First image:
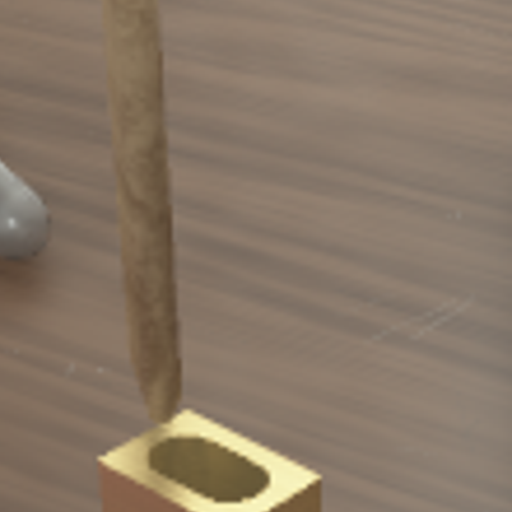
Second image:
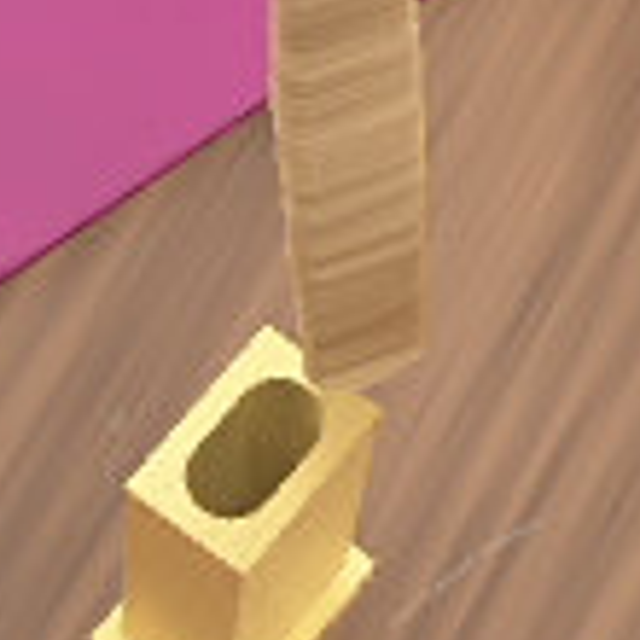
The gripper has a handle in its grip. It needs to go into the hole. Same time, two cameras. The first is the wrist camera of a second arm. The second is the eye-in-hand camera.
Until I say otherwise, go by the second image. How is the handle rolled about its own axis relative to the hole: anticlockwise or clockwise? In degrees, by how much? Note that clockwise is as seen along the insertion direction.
Clockwise, 31 deg

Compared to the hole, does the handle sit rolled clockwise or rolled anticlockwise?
Clockwise

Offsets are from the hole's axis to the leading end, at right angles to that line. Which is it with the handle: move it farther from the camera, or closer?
Move it closer to the camera, 7.5 mm.

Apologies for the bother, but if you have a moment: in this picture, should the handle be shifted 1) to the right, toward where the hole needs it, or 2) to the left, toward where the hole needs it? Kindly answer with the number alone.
2

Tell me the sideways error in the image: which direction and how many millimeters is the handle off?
Right, 7.6 mm

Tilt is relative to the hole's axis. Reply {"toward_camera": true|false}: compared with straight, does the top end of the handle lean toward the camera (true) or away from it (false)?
{"toward_camera": true}

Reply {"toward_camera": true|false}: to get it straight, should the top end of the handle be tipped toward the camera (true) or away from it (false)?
{"toward_camera": false}

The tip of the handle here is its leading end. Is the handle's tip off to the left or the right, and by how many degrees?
The right, 6°

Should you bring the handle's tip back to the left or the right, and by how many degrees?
The left, 6°

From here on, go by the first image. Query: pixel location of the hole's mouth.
(208, 468)

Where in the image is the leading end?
(157, 405)

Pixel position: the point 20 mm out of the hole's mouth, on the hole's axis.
(196, 282)

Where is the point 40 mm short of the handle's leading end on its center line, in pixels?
(132, 45)

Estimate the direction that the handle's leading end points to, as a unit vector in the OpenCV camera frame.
[0.02, 0.82, 0.57]

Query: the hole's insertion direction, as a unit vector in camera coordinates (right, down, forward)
[0.04, 0.88, 0.47]

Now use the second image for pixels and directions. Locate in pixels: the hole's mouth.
(255, 447)

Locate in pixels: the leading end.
(365, 373)

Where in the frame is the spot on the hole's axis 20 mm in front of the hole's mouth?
(269, 341)

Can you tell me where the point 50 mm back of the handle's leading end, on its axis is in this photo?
(346, 70)

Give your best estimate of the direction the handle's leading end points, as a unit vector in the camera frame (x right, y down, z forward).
[0.00, 0.35, 0.94]

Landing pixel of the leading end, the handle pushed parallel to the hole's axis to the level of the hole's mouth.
(364, 379)

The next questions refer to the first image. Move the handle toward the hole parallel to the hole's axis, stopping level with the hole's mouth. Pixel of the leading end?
(158, 416)

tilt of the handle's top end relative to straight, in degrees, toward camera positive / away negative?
+7°
